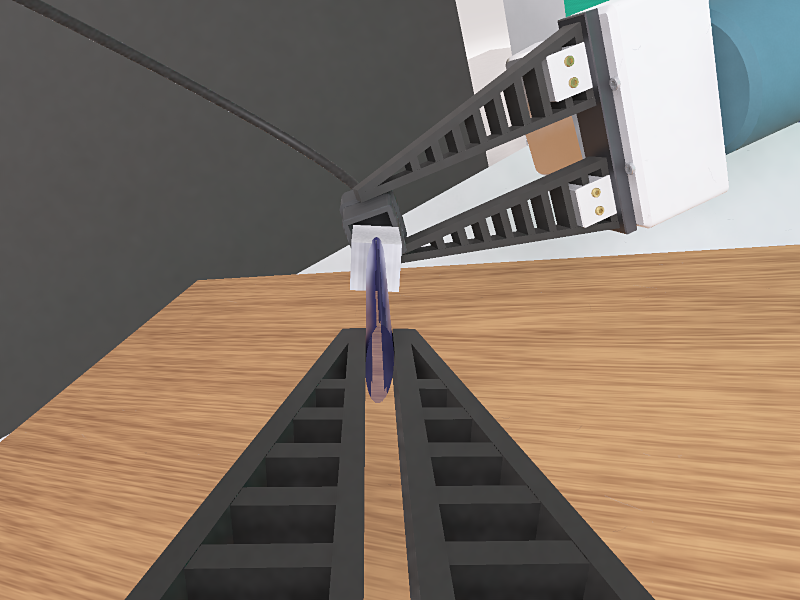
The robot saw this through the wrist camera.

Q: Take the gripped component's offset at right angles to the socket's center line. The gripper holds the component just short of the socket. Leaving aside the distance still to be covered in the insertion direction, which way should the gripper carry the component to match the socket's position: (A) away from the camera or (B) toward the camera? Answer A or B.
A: A
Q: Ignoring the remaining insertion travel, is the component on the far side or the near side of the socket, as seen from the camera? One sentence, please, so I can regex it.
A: It is on the near side.
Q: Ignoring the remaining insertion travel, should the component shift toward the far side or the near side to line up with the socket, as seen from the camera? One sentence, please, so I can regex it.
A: It should shift toward the far side.
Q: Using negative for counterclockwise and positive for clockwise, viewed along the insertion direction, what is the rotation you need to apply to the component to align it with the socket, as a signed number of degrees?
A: -22°
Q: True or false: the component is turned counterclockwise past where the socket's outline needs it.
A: False
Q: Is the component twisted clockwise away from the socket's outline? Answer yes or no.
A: Yes
